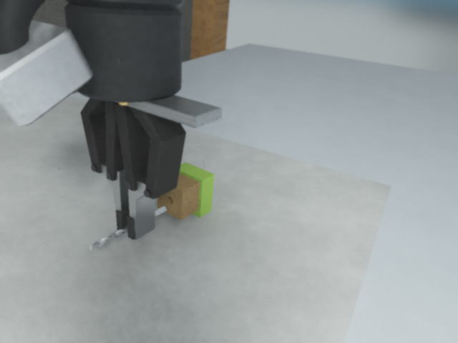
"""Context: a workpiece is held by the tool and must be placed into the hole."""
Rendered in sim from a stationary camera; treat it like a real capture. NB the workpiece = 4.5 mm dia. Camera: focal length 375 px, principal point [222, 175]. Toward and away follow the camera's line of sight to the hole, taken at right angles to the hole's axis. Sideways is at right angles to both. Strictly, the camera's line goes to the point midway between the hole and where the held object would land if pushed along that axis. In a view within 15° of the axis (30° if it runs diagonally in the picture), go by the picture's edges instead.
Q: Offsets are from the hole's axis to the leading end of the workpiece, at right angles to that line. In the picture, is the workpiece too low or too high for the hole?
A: It's too low in the picture.

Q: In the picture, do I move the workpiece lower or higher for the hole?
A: Move it higher in the picture.

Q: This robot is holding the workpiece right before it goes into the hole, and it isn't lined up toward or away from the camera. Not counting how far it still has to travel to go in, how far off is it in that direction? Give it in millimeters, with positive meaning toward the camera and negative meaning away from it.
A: +3.3 mm

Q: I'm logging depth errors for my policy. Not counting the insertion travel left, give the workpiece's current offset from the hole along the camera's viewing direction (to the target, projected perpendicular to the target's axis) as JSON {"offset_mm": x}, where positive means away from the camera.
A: {"offset_mm": -3.3}

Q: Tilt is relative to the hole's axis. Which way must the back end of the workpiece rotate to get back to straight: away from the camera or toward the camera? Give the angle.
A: Toward the camera, 4°

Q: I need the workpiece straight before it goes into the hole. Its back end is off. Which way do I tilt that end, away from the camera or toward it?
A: Toward the camera.

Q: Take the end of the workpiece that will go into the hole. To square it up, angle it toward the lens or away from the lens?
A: Away from the lens
